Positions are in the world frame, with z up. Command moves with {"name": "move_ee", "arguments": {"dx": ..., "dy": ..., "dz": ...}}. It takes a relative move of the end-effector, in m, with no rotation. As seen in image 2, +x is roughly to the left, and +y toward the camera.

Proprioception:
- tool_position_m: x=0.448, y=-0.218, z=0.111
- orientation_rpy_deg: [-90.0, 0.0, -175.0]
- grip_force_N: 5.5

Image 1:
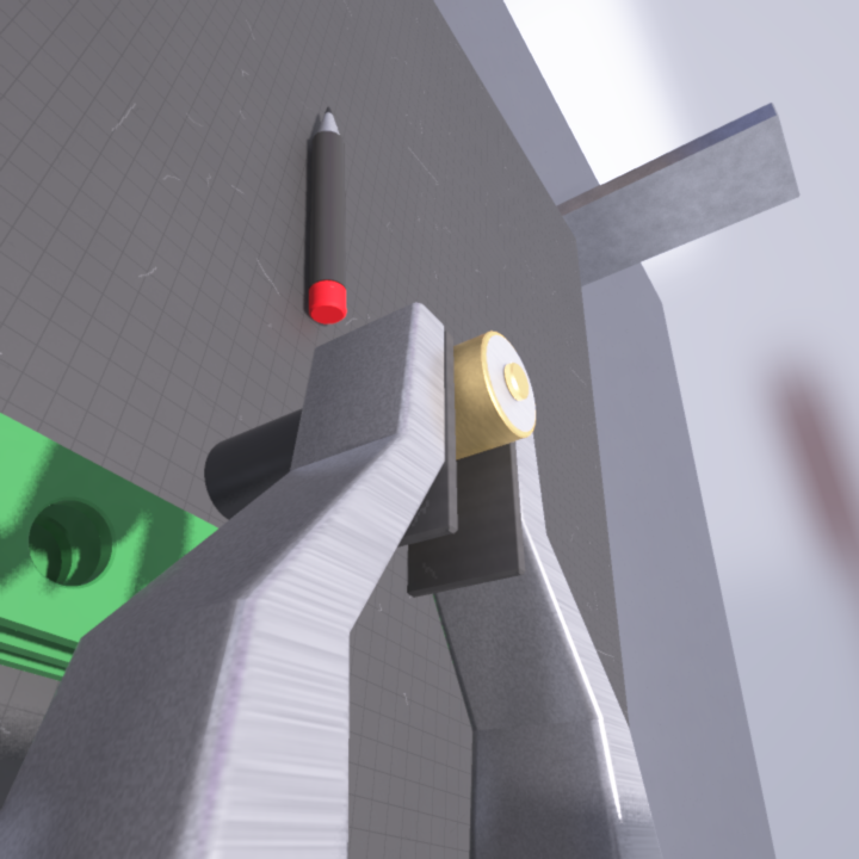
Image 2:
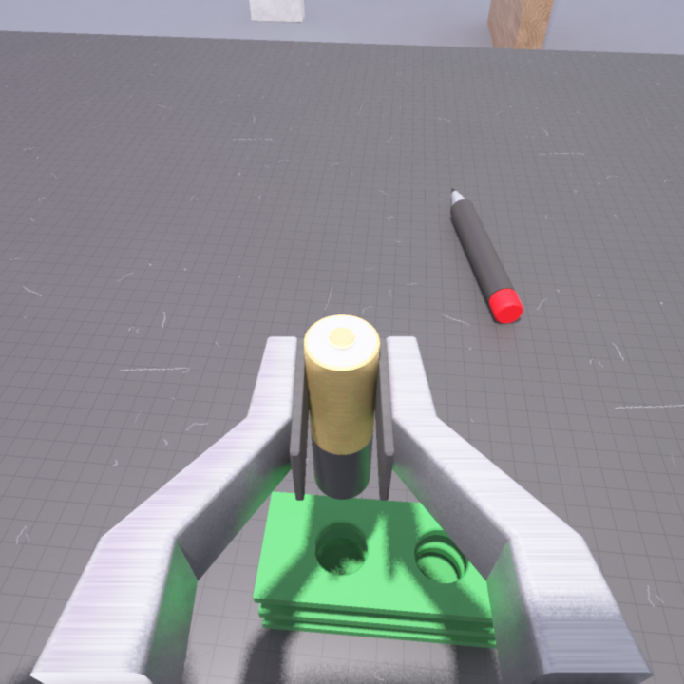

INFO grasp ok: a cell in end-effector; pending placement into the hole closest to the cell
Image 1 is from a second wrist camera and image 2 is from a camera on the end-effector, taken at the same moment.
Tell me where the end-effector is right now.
x=0.448, y=-0.218, z=0.111

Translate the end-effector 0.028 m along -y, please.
{"name": "move_ee", "arguments": {"dx": 0.000, "dy": -0.028, "dz": 0.000}}
